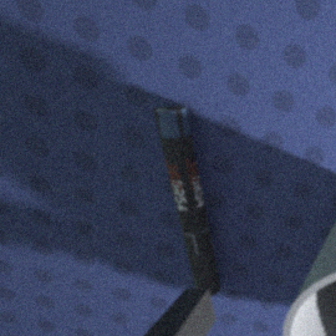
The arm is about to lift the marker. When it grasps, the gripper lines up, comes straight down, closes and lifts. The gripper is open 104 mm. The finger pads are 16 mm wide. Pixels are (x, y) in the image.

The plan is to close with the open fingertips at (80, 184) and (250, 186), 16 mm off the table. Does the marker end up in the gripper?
No.
